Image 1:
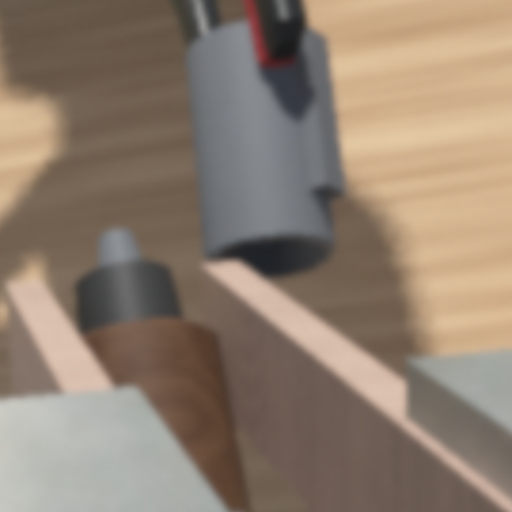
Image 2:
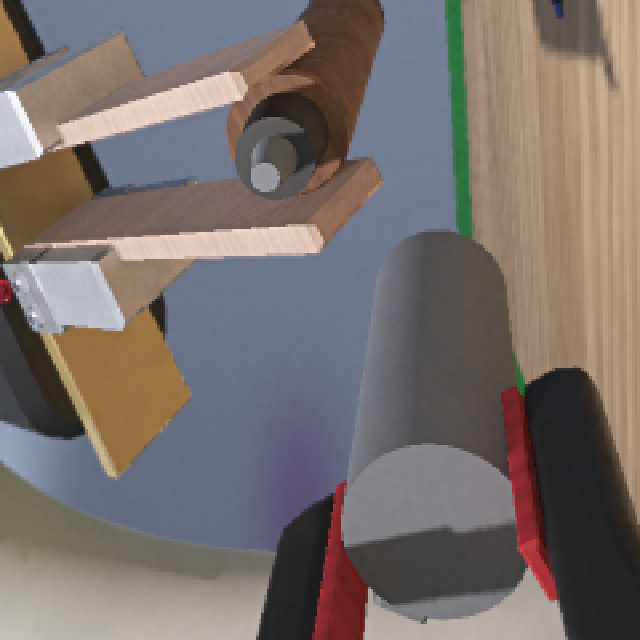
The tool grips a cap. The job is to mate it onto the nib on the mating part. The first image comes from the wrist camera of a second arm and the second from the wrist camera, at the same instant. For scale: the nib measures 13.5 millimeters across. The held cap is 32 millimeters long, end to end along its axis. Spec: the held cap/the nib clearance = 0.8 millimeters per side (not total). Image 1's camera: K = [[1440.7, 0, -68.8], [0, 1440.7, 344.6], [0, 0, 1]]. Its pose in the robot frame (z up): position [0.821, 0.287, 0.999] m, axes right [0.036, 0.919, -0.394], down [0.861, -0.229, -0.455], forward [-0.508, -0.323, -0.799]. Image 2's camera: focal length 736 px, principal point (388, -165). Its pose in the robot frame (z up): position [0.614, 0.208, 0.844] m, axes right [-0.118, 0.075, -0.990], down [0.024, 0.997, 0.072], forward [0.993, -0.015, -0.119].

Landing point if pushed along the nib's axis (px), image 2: (441, 285)
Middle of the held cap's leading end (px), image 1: (270, 259)
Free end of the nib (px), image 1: (115, 236)
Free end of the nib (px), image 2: (265, 177)
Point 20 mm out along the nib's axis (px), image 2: (223, 258)
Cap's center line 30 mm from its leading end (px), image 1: (249, 62)
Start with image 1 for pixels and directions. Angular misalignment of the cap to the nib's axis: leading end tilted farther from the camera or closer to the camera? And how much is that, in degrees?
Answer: Farther, 2°
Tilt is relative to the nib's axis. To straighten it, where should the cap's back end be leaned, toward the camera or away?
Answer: It should be leaned away from the camera.
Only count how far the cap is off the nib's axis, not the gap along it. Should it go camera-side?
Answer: Yes.
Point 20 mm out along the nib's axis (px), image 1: (92, 98)
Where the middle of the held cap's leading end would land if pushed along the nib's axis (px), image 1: (272, 268)
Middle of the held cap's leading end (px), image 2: (441, 290)
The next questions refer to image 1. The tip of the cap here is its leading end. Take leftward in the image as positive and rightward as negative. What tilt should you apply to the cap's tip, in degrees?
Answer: -5°
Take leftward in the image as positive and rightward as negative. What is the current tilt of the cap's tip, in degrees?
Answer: 5°
